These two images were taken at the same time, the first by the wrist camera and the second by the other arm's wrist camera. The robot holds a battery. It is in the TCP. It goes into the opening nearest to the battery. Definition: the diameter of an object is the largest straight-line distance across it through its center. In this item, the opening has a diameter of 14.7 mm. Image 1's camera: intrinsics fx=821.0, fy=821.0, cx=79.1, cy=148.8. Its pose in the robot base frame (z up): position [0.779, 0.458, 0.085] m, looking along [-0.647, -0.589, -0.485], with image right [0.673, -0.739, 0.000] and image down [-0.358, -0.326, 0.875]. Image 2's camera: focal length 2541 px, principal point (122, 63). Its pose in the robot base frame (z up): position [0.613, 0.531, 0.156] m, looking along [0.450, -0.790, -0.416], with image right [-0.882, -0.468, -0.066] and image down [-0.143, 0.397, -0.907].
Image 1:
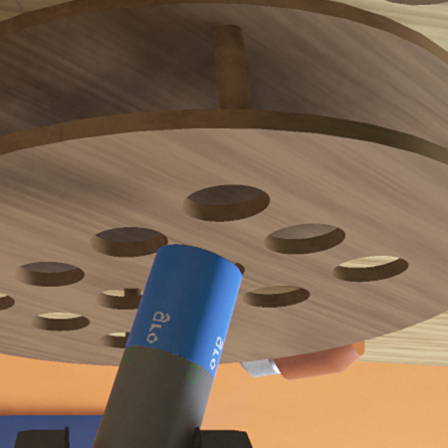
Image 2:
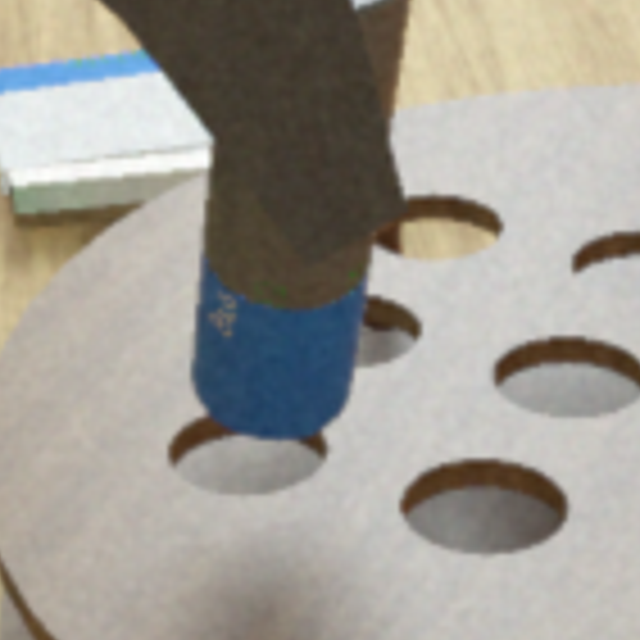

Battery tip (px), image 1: (199, 263)
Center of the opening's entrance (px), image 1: (225, 204)
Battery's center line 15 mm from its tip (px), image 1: (173, 349)
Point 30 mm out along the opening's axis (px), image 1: (242, 384)
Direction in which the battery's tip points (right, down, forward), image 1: [0.33, -0.83, 0.44]
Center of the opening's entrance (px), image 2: (247, 449)
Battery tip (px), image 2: (271, 379)
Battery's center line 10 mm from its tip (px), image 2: (280, 305)
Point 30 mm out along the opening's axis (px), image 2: (232, 158)
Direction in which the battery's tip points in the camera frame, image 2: [-0.04, 0.73, 0.69]
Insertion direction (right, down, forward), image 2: [0.07, 0.91, 0.42]
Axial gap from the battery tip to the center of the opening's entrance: 10.2 mm
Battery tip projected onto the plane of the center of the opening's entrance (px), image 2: (275, 476)
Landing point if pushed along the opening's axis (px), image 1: (195, 206)

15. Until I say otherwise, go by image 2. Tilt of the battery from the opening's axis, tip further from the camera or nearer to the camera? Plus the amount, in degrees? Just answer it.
19° further

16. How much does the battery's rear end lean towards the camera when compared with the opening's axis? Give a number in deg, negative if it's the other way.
19

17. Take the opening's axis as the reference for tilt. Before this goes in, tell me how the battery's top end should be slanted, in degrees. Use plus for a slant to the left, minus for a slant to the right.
+6°

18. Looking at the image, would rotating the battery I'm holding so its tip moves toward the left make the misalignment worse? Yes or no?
Yes

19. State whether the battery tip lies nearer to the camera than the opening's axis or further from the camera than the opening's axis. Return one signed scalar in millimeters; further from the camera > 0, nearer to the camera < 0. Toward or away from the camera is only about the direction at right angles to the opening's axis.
-4.5
